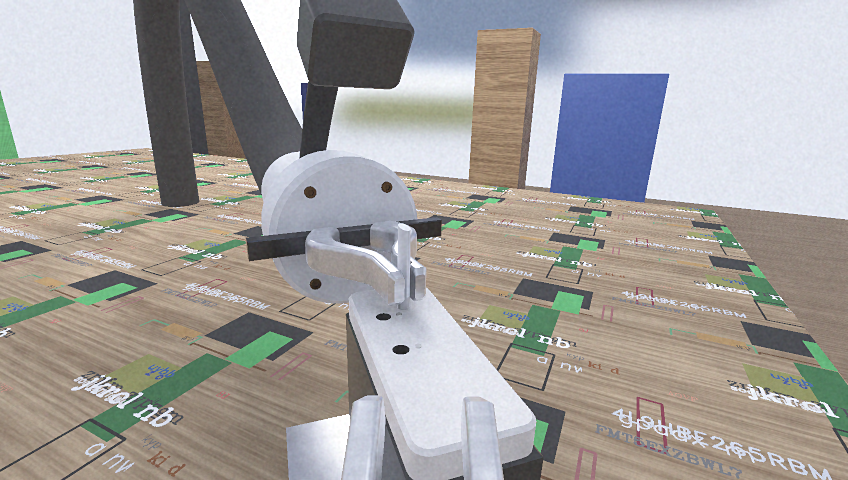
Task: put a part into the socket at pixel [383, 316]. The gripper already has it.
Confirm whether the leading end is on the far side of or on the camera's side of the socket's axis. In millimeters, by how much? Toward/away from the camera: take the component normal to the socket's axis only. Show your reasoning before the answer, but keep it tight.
Leading end at (403, 307), socket at (383, 316)
Gap along the axis ≈ 2.1 mm
Pushed straight in, it lands at (403, 312)
Its miss has a component of 4.0 px away from the camera
Scale that way ≈ 1.43 px/mm
Offset = 4.0 / 1.43 = 2.8 mm
=> Far side, 2.8 mm
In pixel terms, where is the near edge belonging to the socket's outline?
(383, 320)
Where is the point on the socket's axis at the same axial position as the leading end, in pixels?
(383, 311)
